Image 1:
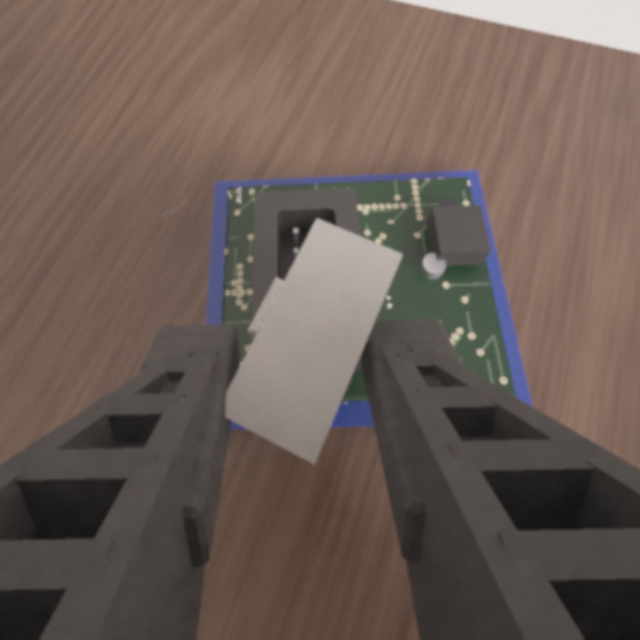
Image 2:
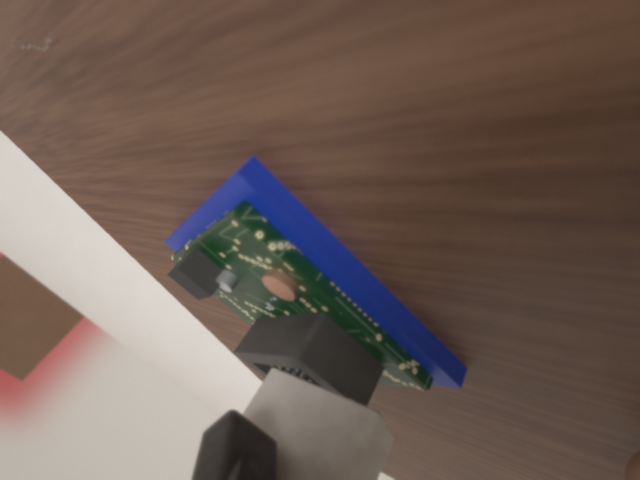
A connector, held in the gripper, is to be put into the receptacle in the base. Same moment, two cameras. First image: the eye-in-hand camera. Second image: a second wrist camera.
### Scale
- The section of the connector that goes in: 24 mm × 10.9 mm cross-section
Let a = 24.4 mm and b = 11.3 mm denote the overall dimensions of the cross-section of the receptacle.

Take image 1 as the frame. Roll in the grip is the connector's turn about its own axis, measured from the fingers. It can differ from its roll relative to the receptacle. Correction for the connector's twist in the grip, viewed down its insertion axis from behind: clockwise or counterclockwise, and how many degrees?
Counterclockwise 27°
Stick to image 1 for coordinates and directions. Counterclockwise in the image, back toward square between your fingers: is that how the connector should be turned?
Yes
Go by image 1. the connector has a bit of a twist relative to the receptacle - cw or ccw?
cw
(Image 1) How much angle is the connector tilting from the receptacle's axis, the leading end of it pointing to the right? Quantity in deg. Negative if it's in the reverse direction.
-2
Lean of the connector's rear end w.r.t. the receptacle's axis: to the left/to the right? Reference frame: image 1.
right
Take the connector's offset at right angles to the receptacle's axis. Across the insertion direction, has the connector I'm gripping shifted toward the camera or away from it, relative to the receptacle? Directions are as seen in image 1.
It has shifted toward the camera.
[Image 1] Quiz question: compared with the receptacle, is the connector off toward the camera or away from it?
Toward it
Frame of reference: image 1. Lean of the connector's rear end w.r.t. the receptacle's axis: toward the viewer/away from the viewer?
toward
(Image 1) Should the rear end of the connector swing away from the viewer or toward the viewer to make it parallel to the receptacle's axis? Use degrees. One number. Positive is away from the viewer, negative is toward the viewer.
2
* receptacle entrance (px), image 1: (308, 267)
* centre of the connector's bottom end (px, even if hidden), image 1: (311, 364)
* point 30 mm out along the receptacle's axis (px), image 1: (303, 172)
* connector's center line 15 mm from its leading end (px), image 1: (314, 344)
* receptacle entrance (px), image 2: (290, 379)
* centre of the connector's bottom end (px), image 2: (329, 400)
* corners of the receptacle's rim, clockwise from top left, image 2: (251, 362), (300, 369), (338, 400), (283, 387)
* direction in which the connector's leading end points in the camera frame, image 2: [0.50, -0.70, 0.52]
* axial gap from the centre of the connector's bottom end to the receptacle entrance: 2.6 mm
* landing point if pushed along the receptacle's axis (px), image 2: (336, 388)
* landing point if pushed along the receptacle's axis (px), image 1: (312, 367)
